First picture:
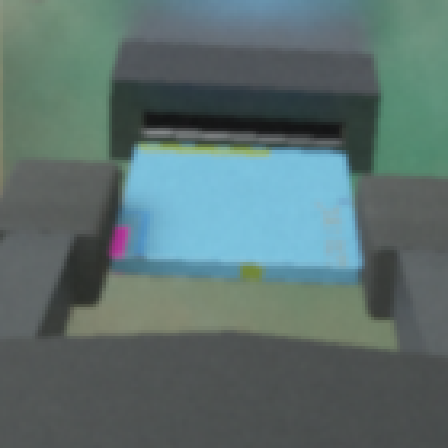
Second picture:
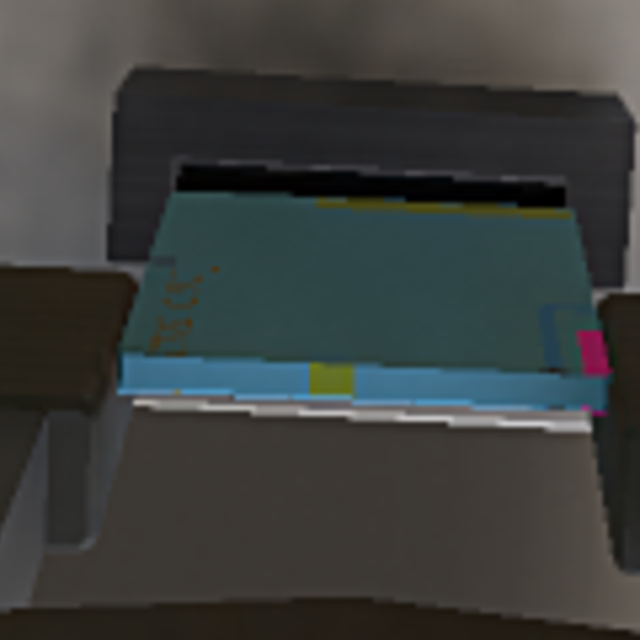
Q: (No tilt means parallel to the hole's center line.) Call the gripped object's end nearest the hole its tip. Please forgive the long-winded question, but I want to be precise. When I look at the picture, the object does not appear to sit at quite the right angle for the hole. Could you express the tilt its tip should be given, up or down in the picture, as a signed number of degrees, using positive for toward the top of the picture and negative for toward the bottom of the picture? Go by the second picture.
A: -4.8°
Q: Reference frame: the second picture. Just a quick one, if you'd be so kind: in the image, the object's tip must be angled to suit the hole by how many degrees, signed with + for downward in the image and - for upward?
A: +4.8°
